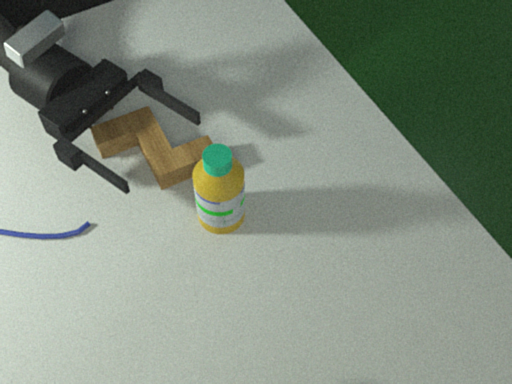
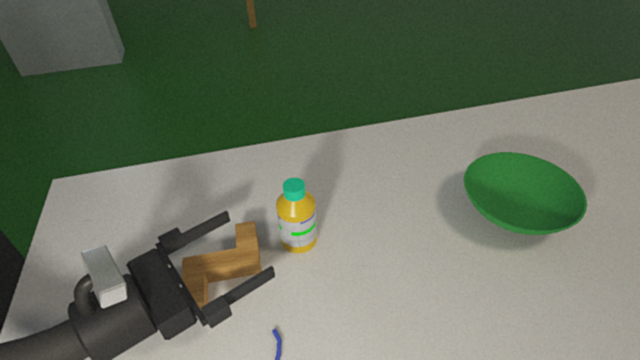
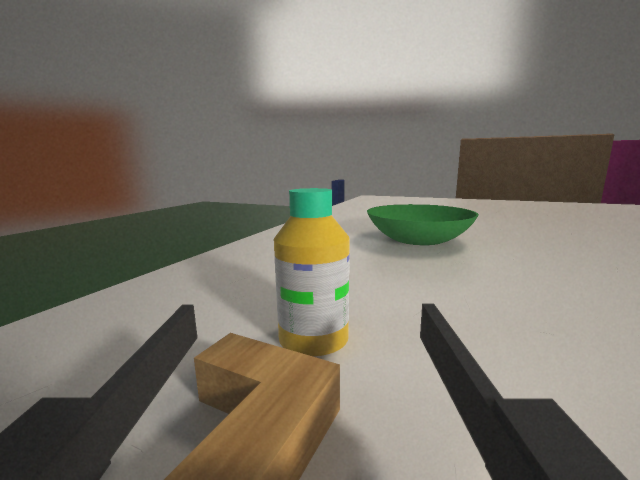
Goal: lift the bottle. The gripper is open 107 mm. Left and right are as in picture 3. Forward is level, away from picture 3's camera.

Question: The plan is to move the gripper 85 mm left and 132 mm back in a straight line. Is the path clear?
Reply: Yes
